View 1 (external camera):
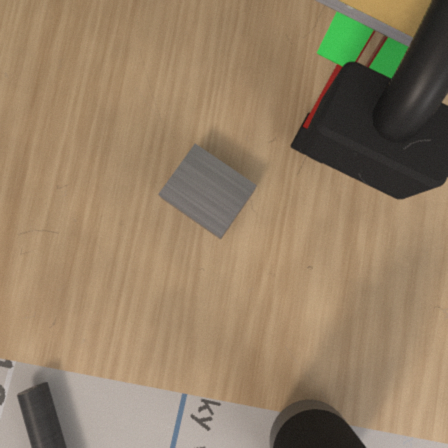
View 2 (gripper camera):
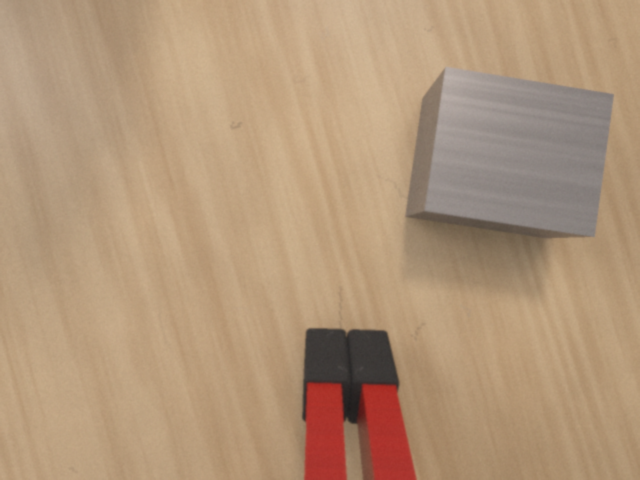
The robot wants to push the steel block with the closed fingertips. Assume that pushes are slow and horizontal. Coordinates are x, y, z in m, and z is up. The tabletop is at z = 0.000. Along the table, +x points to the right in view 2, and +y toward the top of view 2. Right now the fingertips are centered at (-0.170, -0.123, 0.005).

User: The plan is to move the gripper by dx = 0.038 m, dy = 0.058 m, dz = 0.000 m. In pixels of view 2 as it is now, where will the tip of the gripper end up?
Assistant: (479, 142)

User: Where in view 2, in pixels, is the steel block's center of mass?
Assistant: (500, 160)

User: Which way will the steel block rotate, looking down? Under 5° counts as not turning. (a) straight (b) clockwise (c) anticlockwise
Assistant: b
